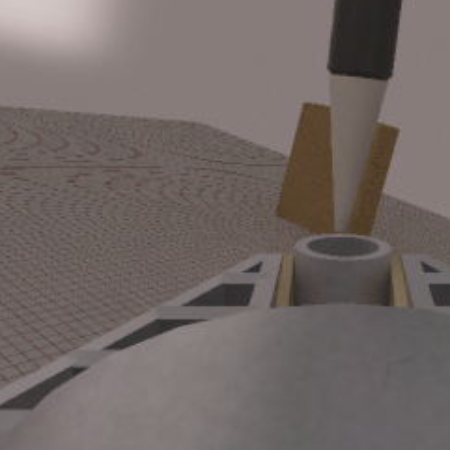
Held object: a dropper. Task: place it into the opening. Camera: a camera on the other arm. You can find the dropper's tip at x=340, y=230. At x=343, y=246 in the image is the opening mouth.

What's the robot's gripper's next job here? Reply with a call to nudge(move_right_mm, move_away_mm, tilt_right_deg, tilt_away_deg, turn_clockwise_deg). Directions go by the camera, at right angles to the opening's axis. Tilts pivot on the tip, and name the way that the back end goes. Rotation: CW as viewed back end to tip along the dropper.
nudge(0.6, -1.3, -5, -2, 0)
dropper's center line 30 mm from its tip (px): x=360, y=65
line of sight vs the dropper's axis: 77°
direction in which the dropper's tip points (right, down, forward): [-0.12, 0.99, 0.10]
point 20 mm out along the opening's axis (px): x=346, y=135
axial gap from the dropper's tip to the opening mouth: 2.5 mm
